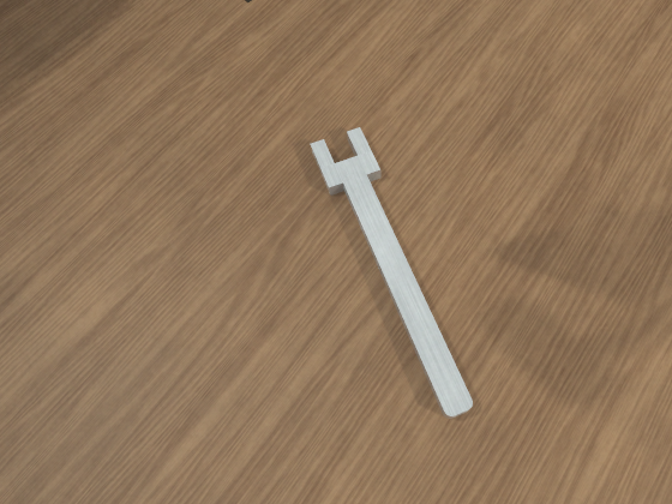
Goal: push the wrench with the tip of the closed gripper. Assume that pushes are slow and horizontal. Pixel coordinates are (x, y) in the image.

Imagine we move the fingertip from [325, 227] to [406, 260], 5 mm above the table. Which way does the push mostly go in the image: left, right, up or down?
right

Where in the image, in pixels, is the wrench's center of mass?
[384, 247]

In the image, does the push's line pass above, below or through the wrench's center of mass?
Through it

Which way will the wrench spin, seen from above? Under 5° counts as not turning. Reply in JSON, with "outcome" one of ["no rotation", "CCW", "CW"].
{"outcome": "no rotation"}
